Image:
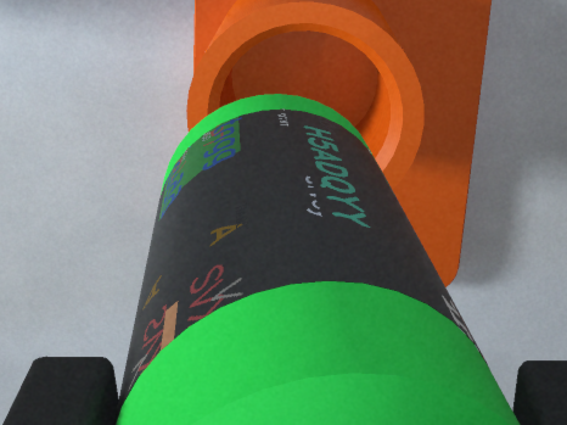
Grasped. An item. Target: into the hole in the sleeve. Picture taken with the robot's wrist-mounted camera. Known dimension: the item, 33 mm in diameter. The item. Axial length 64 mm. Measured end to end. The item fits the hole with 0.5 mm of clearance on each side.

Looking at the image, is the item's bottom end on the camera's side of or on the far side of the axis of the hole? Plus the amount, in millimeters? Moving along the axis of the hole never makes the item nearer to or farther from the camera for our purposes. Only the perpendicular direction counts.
2.0 mm to the far side
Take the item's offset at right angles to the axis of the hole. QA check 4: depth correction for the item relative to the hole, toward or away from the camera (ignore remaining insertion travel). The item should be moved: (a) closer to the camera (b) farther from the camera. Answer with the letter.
a
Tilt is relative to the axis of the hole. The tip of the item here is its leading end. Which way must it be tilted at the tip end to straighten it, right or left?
right
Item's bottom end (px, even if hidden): (271, 189)
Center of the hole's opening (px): (304, 117)
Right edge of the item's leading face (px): (361, 188)
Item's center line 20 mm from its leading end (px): (284, 278)
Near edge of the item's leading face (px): (274, 101)
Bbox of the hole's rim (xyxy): [218, 33, 392, 197]
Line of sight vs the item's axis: 30.7°
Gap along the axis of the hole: 23.0 mm
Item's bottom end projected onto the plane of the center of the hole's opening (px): (277, 126)
